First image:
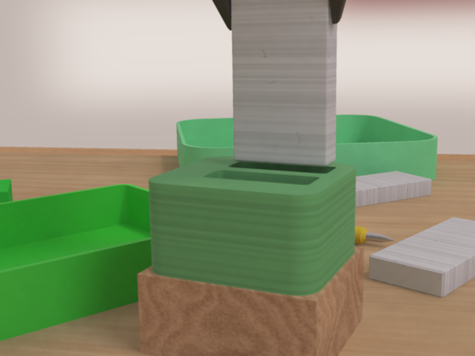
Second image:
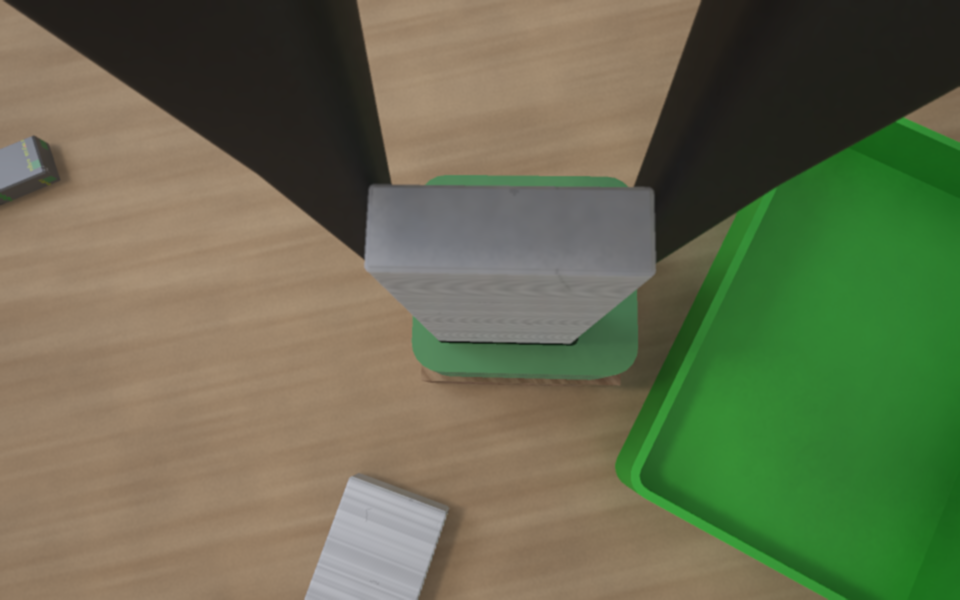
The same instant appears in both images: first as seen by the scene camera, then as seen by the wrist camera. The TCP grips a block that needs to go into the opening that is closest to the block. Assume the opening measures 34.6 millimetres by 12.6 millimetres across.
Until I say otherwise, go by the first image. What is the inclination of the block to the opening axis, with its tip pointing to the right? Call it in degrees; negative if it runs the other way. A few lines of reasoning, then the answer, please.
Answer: Tip at (284, 161)
50 mm back along its center line: (283, 5)
If it were straight, that would be at (283, 5)
The difference has a component of 0.3 px to the left
At about 3.17 px/mm, that's 0.3 / 3.17 = 0.1 mm
Its back end leans asin(0.1 / 50) = 0° that way
Answer: 0
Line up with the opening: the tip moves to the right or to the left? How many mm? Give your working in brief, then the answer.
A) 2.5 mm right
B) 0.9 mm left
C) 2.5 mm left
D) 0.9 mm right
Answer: Tip at (284, 161), opening at (281, 166)
Gap along the axis ≈ 1.7 mm
Pushed straight in, it lands at (284, 166)
Its miss has a component of 2.7 px to the right
Scale that way ≈ 3.03 px/mm
Offset = 2.7 / 3.03 = 0.9 mm
Answer: B
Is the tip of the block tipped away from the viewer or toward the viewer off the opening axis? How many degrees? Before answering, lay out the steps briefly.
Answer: If it were straight, the block would be seen about 80° from end-on
It's seen about 80° from end-on
Its back end leans 80 - 80 = 0°
Answer: 0°
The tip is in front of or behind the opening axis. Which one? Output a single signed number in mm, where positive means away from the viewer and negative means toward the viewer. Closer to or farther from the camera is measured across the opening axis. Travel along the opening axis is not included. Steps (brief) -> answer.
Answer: Tip at (284, 161), opening at (281, 166)
Gap along the axis ≈ 1.7 mm
Pushed straight in, it lands at (284, 166)
Its miss has a component of 0.3 px away from the viewer
Scale that way ≈ 0.56 px/mm
Offset = 0.3 / 0.56 = 0.5 mm
Answer: 0.5
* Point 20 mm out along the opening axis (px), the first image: (281, 106)
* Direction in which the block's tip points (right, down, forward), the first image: [0.02, 0.98, 0.20]
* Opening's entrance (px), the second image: (507, 318)
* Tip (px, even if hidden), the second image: (504, 320)
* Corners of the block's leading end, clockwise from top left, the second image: (441, 301), (569, 303), (569, 341), (440, 338)
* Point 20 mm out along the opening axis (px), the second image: (508, 305)
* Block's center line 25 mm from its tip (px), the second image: (505, 304)
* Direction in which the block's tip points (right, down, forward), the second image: [0.03, 0.17, 0.98]
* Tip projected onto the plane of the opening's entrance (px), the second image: (504, 321)
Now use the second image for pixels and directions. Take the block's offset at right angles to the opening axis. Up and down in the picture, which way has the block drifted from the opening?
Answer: Down
